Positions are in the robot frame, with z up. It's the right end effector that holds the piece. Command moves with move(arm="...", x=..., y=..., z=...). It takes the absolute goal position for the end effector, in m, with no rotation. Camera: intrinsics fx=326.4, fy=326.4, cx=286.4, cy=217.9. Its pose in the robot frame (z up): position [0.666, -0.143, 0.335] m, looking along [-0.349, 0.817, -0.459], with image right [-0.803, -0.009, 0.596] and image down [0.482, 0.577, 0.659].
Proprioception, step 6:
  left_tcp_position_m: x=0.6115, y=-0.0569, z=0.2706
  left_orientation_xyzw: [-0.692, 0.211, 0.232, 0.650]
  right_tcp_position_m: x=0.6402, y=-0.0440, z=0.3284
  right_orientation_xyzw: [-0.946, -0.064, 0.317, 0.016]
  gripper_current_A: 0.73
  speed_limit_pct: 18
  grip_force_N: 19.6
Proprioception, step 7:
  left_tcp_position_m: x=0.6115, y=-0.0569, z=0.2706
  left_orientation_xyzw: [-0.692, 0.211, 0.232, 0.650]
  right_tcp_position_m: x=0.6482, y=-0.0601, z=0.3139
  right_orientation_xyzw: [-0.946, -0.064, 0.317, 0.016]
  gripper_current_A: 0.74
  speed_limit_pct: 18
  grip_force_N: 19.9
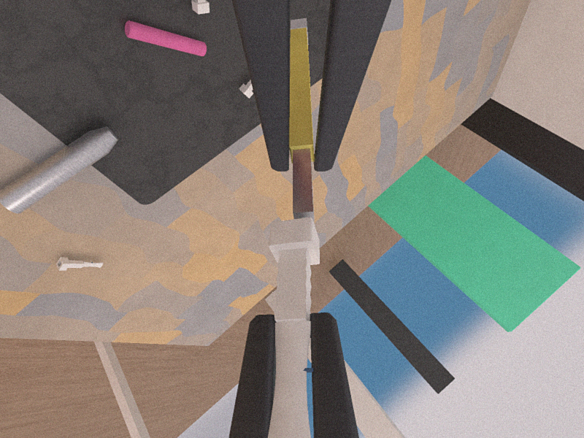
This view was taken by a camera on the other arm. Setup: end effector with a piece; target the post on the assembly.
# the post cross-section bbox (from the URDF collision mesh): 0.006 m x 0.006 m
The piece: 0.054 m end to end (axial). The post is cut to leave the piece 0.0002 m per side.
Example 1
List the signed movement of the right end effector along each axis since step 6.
x=0.0080, y=-0.0161, z=-0.0145
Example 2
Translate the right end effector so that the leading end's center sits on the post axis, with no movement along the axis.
move(arm="right", x=0.6464, y=-0.0634, z=0.3153)
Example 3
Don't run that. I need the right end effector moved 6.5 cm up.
move(arm="right", x=0.6482, y=-0.0601, z=0.3789)
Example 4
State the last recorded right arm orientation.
[-0.946, -0.064, 0.317, 0.016]
